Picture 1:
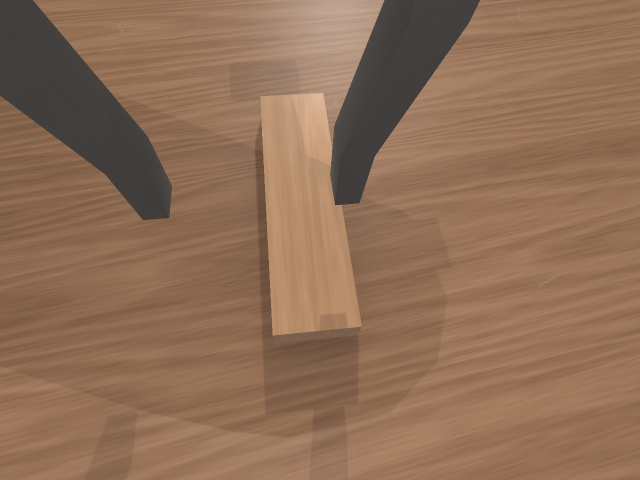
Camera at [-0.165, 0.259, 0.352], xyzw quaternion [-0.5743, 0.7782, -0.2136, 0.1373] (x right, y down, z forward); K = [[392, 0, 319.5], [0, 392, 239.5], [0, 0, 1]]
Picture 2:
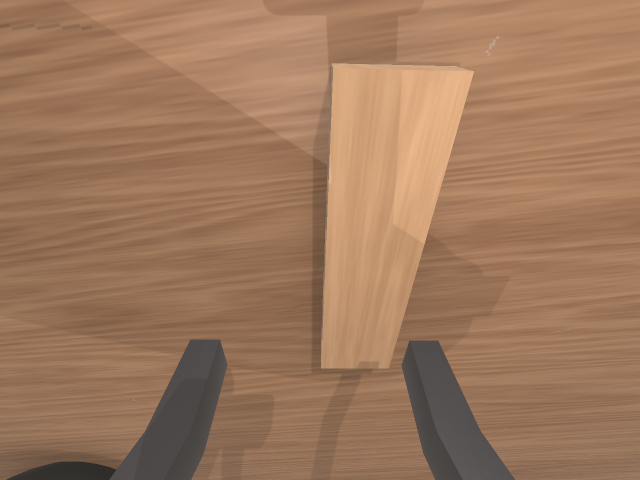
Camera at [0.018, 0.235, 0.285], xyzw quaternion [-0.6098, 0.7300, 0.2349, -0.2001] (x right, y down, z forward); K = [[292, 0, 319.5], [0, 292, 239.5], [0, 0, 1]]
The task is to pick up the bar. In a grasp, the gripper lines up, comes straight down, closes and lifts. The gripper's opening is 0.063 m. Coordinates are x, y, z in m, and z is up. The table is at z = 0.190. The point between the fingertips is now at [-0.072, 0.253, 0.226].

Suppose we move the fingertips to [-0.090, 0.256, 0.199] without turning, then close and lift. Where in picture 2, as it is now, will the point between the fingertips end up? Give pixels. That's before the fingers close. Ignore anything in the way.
[315, 324]

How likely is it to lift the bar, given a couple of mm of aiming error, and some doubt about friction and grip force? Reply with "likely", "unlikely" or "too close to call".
unlikely

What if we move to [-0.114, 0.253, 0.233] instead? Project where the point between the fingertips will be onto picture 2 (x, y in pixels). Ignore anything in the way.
[333, 427]

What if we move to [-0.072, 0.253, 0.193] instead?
[315, 286]

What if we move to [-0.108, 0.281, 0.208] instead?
[272, 370]
